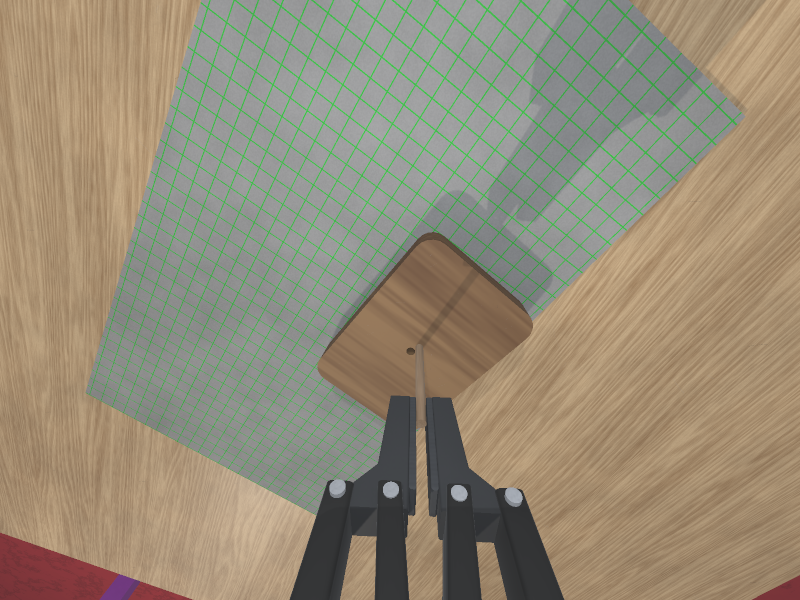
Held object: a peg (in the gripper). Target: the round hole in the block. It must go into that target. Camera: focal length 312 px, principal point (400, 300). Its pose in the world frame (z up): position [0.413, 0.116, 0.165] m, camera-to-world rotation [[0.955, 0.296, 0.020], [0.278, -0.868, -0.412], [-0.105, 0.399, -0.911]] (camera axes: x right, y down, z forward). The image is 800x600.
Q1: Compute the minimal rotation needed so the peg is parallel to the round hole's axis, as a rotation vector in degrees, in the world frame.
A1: [2, -3, 0]
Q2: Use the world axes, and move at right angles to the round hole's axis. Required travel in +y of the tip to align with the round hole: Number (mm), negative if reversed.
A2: -4.2
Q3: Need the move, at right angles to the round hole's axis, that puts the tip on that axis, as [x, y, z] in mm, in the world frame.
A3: [-3.6, -4.2, 0.0]
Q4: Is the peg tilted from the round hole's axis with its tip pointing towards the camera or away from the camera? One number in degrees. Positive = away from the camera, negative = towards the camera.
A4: 1
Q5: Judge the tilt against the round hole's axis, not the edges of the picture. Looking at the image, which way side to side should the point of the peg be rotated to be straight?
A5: Right
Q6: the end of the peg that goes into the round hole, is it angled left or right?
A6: left
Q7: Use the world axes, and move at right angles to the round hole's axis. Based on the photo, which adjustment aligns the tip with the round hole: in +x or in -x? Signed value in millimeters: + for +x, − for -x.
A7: -3.6
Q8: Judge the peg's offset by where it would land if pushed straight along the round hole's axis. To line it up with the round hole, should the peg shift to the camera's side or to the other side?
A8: the other side
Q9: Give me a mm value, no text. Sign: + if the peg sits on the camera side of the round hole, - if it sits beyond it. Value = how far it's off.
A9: 3.4
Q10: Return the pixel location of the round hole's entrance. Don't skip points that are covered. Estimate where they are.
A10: (410, 351)
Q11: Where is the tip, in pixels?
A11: (419, 347)
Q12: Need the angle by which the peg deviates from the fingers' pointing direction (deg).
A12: 1
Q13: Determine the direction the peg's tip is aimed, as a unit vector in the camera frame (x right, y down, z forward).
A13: [0.04, -0.38, 0.92]
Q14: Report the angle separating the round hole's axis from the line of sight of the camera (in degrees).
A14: 33
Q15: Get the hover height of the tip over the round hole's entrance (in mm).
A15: 0.3
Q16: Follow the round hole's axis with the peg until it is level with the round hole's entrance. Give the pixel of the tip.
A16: (419, 347)
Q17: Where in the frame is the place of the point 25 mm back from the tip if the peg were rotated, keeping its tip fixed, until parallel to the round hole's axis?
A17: (416, 375)
